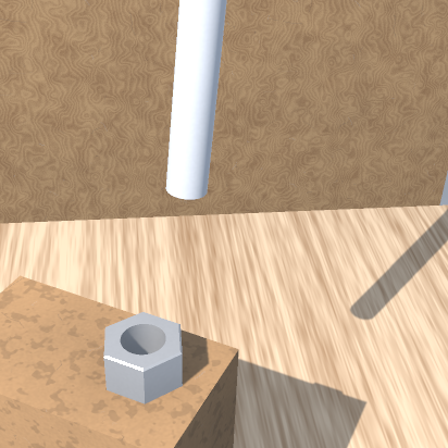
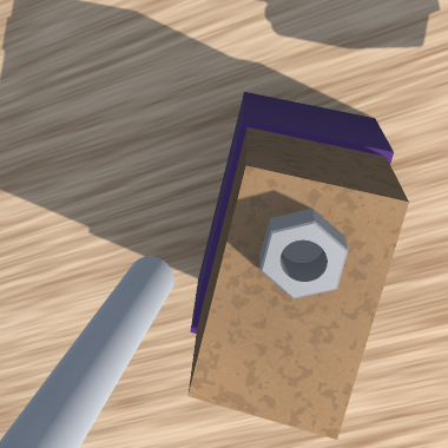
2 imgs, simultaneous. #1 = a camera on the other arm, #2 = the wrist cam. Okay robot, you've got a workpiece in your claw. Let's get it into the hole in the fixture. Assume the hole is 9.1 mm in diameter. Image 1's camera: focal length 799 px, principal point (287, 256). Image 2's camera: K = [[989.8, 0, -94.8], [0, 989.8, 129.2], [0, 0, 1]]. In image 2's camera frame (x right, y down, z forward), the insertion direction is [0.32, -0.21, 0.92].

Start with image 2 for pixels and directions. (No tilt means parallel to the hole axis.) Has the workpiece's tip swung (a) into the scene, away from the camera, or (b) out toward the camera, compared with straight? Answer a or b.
a

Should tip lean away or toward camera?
toward

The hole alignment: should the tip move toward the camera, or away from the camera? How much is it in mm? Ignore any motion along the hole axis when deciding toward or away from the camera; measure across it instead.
Toward, 0.4 mm

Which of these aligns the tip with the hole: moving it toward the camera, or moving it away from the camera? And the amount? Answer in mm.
Toward, 0.4 mm

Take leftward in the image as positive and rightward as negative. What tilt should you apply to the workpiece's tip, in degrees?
5.8°

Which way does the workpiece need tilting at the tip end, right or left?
Left

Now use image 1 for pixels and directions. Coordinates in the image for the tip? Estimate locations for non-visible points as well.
(186, 189)

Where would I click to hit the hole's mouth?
(143, 339)

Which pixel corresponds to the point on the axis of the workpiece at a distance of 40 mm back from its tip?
(202, 4)

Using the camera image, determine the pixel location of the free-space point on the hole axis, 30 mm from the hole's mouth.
(138, 216)

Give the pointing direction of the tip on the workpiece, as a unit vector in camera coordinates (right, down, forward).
[-0.14, 0.84, 0.52]

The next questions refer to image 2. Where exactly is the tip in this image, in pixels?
(151, 277)

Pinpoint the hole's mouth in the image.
(303, 261)

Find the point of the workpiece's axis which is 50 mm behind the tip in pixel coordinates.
(87, 373)

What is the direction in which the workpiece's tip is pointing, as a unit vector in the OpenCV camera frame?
[0.42, -0.16, 0.89]

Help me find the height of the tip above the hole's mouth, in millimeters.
18.2 mm

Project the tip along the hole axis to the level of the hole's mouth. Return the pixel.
(159, 248)

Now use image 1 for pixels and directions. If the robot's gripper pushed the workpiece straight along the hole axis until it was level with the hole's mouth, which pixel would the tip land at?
(186, 256)
